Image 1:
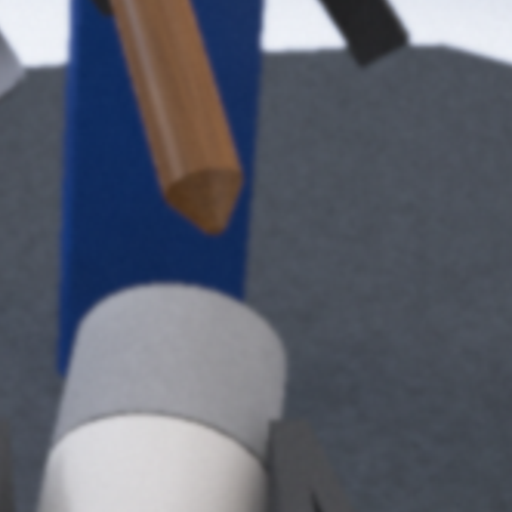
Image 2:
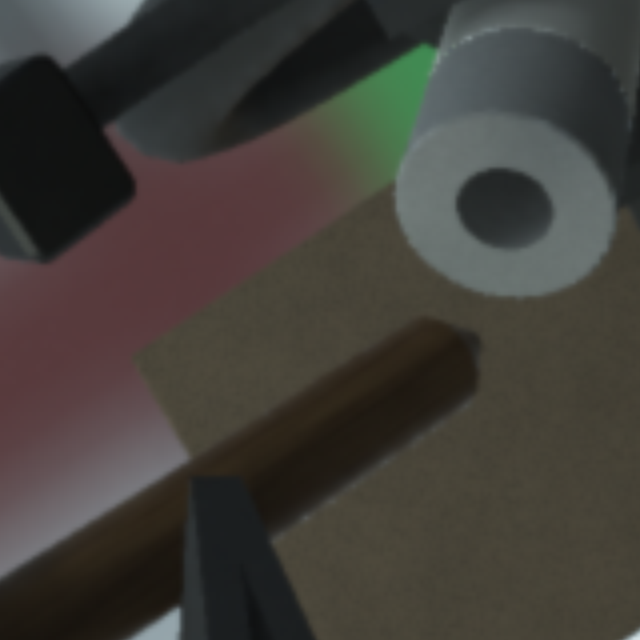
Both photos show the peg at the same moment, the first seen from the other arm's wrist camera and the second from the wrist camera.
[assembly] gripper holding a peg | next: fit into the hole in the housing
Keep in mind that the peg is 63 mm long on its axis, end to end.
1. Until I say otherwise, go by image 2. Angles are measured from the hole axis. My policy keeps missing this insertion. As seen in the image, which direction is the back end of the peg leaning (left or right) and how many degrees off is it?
Left, 28 degrees
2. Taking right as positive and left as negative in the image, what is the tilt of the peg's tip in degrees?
28°
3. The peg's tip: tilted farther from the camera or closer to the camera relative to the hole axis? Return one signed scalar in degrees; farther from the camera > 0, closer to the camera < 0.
+3
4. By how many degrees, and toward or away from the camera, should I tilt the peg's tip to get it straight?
3 degrees, toward the camera.
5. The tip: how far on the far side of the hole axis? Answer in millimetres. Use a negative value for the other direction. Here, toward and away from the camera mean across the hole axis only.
+2
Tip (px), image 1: (215, 230)
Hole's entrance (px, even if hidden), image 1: (181, 355)
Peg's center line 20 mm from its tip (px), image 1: (174, 85)
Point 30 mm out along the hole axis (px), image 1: (212, 167)
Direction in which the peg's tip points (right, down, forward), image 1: [0.22, 0.92, -0.33]
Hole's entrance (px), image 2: (504, 209)
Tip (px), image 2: (473, 340)
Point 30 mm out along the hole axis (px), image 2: (454, 410)
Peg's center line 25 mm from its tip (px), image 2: (294, 459)
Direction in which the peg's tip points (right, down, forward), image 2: [0.73, -0.41, 0.54]
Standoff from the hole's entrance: 18 mm
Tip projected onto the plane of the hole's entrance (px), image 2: (501, 226)
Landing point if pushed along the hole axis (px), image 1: (197, 349)
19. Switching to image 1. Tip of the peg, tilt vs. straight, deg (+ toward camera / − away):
-18°
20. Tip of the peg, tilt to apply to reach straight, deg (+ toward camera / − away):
18°
